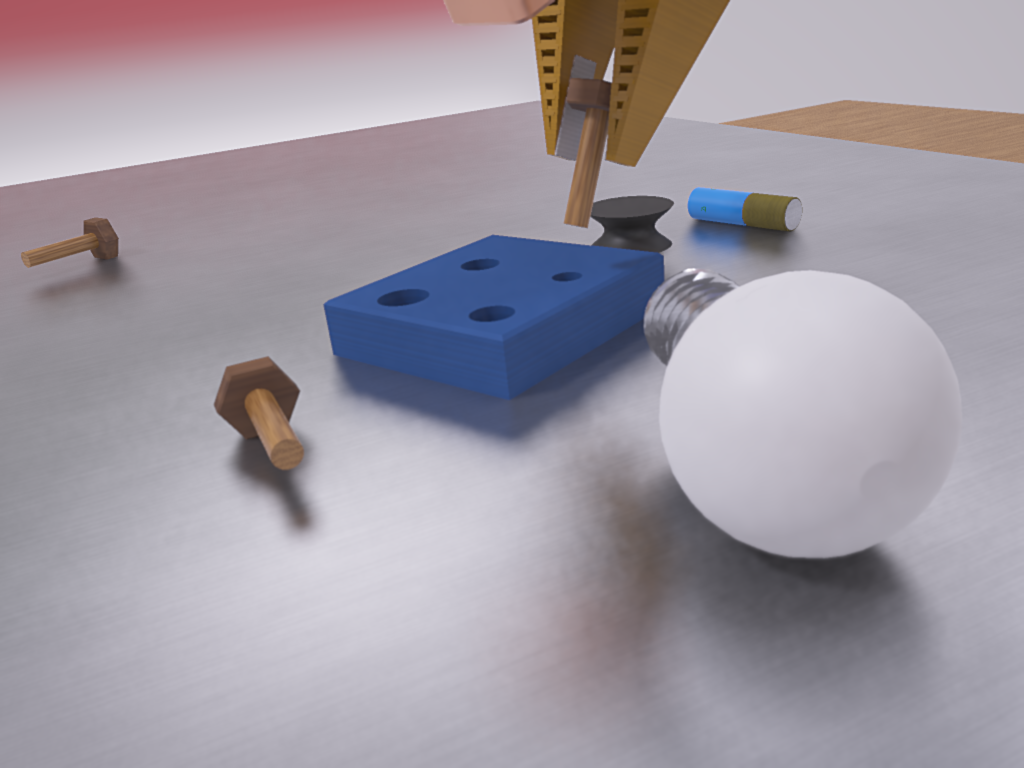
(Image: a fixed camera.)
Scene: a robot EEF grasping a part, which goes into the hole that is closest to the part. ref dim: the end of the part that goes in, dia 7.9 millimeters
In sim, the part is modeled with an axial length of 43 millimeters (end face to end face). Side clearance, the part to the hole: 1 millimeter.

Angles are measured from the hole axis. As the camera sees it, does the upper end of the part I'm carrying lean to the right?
Yes
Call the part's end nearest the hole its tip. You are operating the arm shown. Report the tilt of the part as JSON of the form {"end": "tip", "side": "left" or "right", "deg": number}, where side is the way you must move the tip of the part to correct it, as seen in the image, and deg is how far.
{"end": "tip", "side": "right", "deg": 16}
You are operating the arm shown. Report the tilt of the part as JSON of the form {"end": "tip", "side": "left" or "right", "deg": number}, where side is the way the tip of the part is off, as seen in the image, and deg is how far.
{"end": "tip", "side": "left", "deg": 16}
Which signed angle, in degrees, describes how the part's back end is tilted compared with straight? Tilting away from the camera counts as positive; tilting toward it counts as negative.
+15°
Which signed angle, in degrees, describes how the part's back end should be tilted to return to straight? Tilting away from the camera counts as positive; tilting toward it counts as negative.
-15°
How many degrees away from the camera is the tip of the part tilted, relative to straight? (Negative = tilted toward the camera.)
-15°
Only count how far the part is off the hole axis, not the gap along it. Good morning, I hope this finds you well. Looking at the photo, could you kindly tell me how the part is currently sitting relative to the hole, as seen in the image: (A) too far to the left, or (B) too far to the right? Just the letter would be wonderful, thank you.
B
